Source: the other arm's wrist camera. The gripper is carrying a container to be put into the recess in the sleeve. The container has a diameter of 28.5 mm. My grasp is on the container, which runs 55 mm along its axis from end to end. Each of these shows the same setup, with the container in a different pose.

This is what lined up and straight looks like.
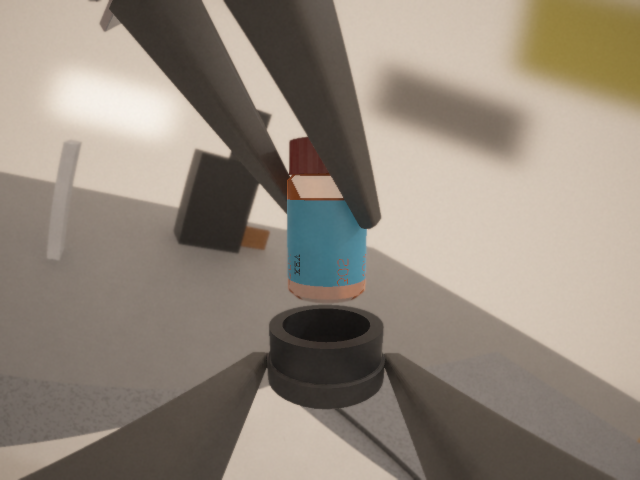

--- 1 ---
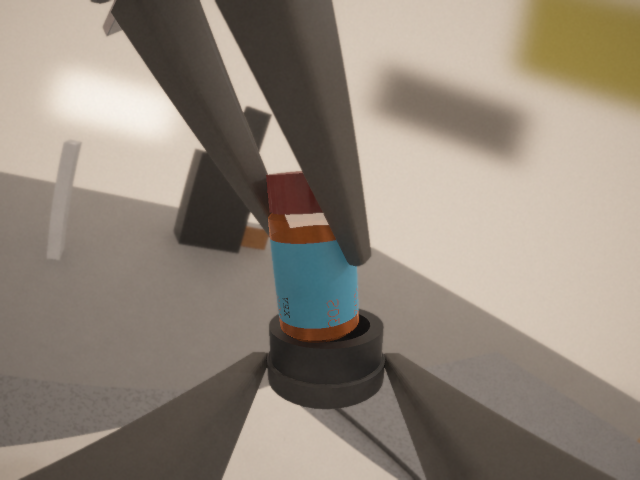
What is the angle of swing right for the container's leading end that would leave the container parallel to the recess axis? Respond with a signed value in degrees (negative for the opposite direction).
-4
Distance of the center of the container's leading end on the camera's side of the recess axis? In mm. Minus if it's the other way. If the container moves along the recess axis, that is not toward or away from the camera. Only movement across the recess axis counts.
5.9
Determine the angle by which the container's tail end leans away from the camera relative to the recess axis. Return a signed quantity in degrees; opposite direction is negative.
-5
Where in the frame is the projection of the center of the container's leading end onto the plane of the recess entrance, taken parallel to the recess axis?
(319, 329)

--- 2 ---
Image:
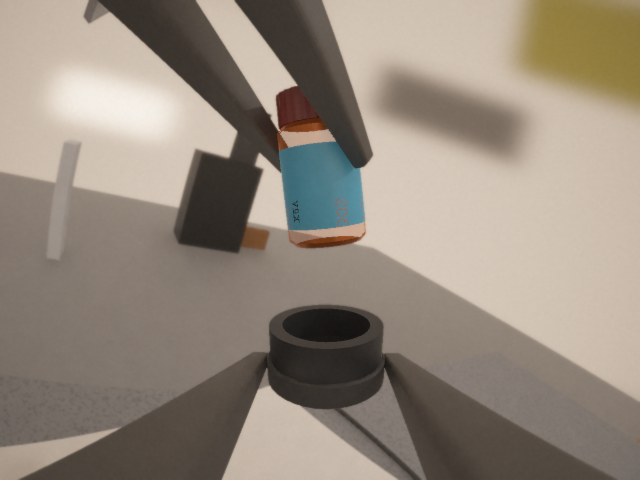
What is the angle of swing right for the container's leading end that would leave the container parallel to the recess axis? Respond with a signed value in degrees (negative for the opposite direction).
-6
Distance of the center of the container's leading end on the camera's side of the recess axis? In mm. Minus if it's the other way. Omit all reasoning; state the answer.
-2.5
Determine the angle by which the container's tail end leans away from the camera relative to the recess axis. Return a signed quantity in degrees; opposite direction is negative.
0
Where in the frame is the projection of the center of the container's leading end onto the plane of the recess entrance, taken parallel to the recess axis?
(327, 320)

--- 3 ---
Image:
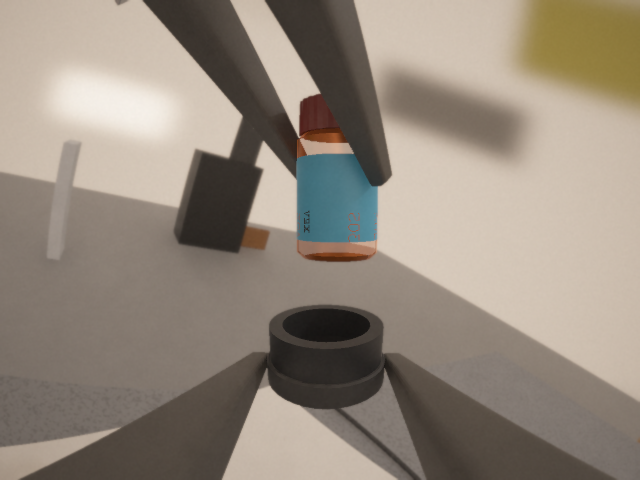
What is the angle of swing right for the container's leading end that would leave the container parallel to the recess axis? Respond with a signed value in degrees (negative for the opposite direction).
0
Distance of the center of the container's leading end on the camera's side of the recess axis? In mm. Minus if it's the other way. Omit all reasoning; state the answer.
2.2
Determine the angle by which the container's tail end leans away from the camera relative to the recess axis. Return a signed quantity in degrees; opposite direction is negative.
3
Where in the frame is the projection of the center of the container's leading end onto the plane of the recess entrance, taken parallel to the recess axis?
(335, 325)
